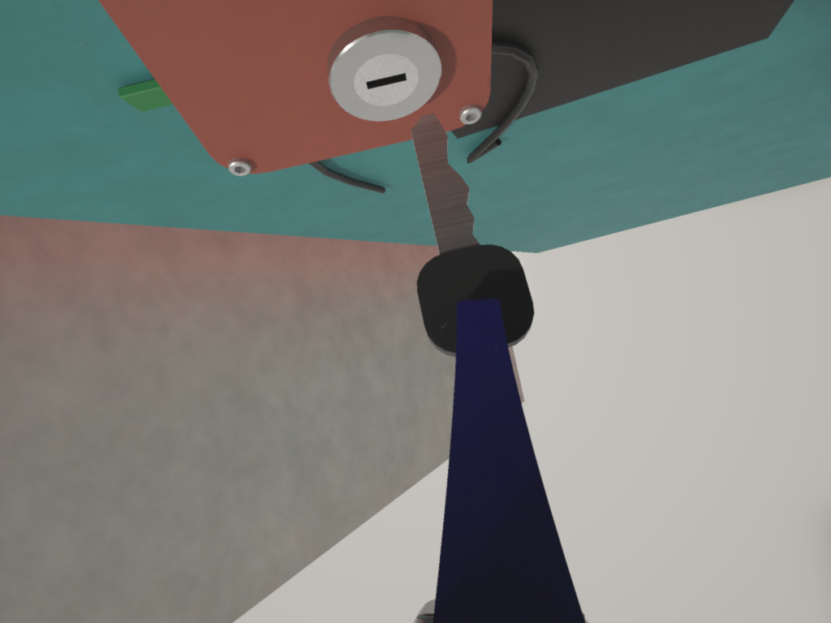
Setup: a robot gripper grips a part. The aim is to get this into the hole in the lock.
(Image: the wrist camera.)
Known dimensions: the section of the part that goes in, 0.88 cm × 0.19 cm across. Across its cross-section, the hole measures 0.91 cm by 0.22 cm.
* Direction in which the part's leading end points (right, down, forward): [-0.19, -0.92, 0.36]
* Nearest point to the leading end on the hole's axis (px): (396, 127)
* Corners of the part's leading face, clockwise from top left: (422, 115), (434, 113), (434, 119), (423, 121)
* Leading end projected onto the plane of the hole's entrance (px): (417, 71)
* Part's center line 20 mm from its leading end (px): (448, 195)
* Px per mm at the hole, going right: 4.4
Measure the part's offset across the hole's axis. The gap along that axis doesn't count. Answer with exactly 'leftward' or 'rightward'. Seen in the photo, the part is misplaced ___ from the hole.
rightward
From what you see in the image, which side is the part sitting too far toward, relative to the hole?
The right
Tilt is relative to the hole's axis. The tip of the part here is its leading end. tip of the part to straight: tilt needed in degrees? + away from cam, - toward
+2°
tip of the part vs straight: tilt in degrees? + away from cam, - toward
-2°
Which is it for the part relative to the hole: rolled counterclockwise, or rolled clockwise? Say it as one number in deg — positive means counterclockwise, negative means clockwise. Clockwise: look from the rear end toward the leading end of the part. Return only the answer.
0
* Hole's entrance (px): (386, 81)
